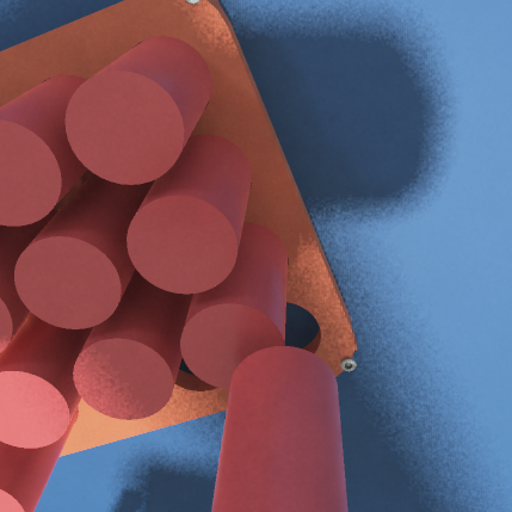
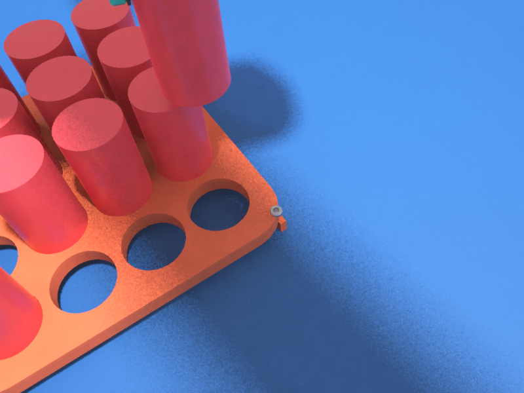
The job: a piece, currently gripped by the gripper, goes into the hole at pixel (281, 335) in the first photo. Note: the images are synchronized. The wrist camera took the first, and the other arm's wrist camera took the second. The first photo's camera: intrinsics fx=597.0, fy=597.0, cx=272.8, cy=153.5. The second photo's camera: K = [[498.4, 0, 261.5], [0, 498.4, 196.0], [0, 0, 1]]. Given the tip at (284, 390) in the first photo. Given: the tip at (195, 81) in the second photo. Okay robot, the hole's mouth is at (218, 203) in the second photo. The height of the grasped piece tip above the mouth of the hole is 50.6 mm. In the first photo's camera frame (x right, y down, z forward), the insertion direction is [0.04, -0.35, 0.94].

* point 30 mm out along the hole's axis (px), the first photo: (278, 399)
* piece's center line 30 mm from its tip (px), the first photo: (280, 495)
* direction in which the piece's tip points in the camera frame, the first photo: [0.04, -0.35, 0.94]
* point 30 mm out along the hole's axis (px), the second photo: (207, 160)
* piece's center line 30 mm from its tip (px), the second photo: (178, 11)
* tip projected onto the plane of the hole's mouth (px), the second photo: (215, 164)
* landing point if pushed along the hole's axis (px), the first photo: (287, 280)

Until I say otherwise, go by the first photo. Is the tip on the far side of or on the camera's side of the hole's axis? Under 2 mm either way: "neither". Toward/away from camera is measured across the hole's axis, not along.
camera's side
